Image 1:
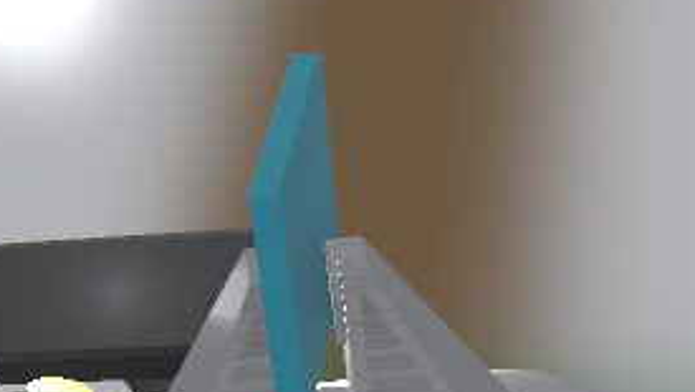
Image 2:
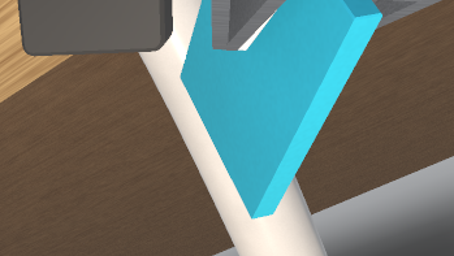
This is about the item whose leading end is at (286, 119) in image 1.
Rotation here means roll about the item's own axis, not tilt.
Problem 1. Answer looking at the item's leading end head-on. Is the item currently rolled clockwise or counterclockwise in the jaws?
clockwise
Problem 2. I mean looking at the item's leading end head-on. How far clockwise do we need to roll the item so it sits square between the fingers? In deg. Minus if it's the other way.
-15
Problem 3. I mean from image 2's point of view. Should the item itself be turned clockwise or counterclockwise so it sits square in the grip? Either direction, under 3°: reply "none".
clockwise
